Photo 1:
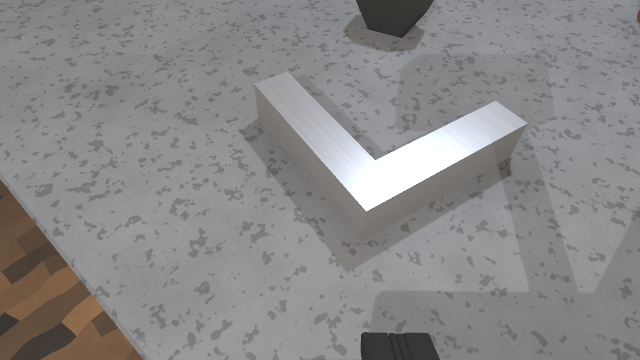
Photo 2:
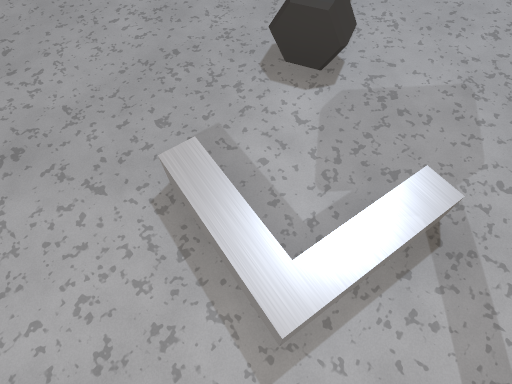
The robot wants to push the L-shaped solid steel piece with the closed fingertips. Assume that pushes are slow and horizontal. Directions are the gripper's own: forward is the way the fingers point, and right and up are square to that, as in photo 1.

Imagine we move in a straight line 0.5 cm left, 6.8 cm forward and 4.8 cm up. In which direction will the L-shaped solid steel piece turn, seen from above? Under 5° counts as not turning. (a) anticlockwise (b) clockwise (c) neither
b

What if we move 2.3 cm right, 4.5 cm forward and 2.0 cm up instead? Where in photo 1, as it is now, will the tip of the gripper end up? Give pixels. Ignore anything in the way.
[430, 246]

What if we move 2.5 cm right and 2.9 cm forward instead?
[440, 303]

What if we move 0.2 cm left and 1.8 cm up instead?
[393, 300]
